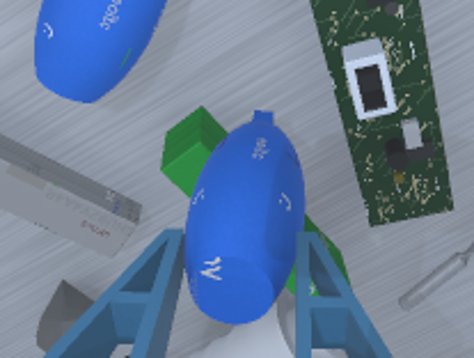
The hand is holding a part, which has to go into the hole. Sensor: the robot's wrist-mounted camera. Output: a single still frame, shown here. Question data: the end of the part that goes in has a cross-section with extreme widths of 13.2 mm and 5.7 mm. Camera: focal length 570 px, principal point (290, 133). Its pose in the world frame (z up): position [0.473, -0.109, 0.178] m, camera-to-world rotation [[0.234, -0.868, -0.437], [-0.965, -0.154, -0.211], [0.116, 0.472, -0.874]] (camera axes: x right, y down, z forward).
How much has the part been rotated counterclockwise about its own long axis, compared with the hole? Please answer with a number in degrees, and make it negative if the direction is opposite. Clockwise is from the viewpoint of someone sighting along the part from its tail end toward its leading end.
-16.7
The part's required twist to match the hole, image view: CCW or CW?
CCW
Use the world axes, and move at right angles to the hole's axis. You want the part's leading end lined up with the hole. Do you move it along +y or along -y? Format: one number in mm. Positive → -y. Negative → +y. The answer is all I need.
26.9
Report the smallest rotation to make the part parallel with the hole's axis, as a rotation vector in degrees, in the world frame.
[3, 1, 0]
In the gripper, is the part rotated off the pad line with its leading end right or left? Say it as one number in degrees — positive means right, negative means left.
2.9
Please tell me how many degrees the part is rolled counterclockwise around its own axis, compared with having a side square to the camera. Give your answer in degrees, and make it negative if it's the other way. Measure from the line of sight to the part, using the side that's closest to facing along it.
10.2
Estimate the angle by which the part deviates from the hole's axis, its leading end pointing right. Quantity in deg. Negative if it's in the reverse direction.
3.0
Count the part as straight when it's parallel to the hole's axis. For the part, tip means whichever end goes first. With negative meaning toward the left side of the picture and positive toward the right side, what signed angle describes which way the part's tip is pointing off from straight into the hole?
+3.0°
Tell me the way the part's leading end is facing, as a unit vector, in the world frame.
[0.09, -0.16, -0.98]
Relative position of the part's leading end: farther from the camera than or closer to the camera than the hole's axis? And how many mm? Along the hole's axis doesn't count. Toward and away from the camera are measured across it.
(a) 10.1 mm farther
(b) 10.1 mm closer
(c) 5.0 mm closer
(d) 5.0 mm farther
a
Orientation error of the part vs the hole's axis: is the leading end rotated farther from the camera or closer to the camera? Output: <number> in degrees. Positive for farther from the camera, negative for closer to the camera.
-0.5
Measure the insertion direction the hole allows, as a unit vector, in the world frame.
[0.07, -0.12, -0.99]
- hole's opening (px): (371, 88)
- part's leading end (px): (264, 129)
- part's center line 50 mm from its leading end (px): (241, 244)
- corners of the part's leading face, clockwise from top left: (255, 110), (273, 111), (273, 147), (256, 146)
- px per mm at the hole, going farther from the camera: 3.1
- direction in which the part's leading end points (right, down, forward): [0.07, -0.52, 0.85]
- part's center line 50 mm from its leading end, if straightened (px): (252, 242)
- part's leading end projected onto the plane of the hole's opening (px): (265, 125)
